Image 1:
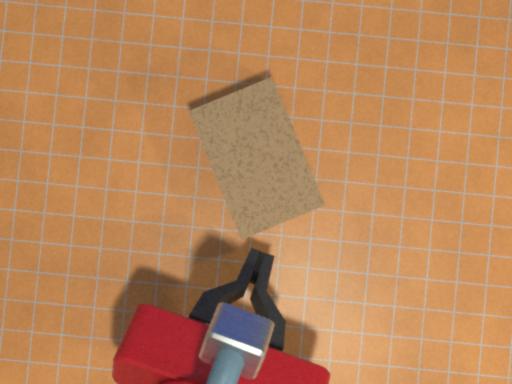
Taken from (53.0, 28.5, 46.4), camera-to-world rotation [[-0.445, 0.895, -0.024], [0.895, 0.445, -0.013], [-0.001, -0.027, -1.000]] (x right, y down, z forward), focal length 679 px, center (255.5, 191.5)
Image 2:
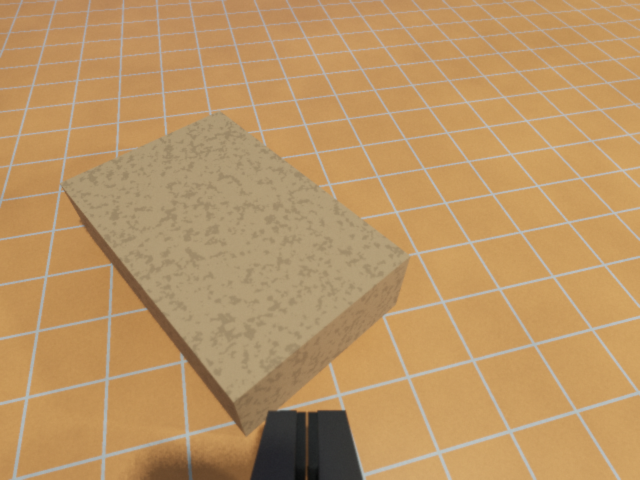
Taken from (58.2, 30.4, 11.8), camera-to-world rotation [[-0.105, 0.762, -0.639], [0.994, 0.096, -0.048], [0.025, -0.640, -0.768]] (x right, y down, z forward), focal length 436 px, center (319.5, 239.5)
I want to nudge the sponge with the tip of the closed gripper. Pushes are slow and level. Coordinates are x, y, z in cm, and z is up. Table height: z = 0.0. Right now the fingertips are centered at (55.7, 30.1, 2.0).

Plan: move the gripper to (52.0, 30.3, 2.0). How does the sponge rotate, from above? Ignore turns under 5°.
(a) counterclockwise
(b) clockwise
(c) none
a

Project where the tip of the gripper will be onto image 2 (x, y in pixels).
(330, 299)

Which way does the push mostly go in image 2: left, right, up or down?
up

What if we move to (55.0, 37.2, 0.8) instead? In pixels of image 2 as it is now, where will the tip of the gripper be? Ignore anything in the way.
(611, 468)

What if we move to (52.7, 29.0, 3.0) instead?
(273, 296)
